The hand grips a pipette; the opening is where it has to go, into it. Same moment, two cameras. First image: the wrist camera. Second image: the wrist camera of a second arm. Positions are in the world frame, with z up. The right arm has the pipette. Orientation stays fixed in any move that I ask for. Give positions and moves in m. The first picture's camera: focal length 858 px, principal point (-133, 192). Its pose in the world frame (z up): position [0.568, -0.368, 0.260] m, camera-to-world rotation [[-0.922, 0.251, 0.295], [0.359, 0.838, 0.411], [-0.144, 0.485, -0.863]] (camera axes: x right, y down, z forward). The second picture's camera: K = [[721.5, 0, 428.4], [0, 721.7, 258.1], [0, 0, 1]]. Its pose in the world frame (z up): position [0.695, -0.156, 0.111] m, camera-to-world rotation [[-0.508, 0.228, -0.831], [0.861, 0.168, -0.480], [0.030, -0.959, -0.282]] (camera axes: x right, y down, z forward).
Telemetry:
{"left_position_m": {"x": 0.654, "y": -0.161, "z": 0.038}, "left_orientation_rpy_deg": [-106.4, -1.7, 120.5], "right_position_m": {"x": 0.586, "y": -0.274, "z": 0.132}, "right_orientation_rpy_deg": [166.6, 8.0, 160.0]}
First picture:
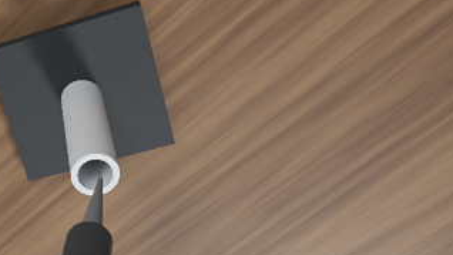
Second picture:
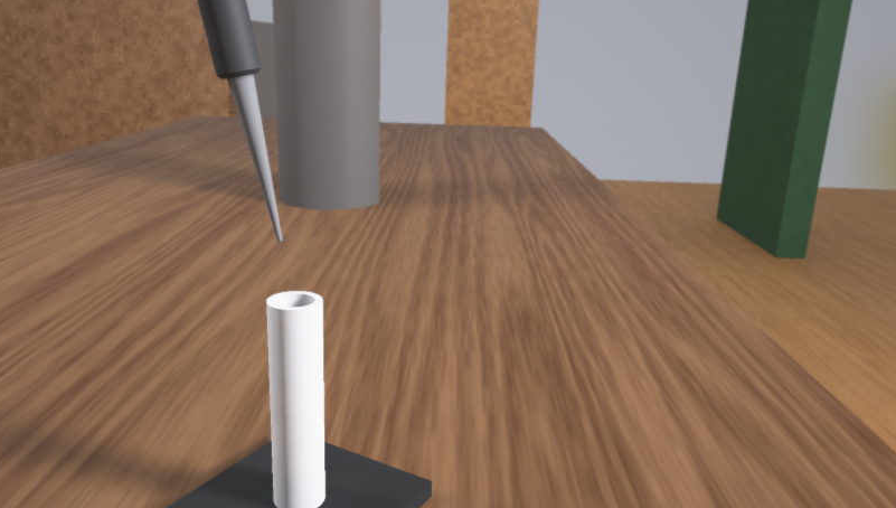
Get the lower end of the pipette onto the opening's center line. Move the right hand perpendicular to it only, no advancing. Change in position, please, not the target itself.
{"x": 0.002, "y": 0.005, "z": 0.000}

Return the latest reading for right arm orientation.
[166.6, 8.0, 160.0]
